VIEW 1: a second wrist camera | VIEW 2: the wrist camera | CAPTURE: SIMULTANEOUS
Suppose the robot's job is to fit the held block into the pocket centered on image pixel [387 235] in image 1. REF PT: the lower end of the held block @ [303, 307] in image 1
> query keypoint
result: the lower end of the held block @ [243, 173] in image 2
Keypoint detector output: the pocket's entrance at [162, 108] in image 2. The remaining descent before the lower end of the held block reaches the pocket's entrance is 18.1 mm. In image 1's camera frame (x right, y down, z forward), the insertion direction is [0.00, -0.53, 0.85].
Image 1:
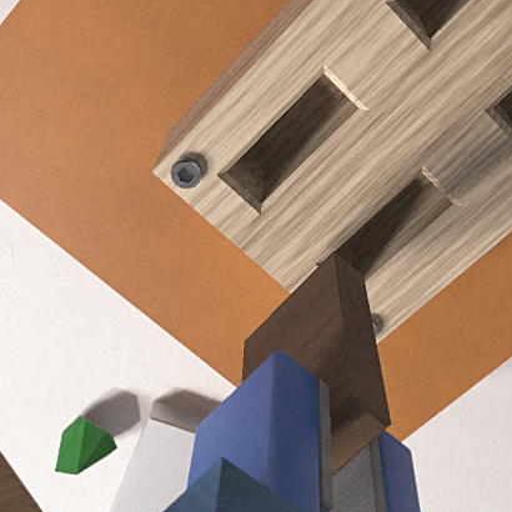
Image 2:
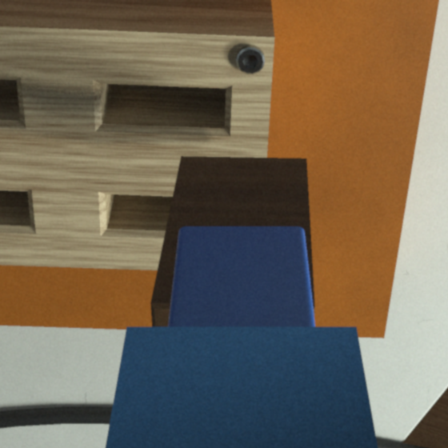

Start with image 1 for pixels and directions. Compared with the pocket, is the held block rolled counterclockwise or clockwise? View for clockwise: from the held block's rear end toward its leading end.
counterclockwise

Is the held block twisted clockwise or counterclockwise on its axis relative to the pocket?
counterclockwise

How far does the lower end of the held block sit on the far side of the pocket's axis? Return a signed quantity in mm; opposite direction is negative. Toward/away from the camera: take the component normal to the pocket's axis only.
7.3

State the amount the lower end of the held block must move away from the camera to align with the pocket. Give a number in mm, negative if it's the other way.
-7.3

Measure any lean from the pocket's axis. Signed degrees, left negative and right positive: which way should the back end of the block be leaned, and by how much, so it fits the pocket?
-2°

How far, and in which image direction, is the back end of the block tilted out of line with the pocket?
2° to the right

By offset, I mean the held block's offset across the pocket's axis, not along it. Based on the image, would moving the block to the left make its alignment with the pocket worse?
Yes

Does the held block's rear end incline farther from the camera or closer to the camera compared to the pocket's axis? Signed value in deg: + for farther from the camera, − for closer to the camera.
-1
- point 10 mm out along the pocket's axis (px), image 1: [391, 254]
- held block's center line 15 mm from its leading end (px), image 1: [304, 340]
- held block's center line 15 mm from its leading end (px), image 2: [241, 205]
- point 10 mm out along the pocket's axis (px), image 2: [159, 126]
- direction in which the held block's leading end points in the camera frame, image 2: [0.04, -0.53, 0.85]
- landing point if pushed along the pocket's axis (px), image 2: [243, 139]
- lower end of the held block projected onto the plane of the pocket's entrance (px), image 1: [303, 271]
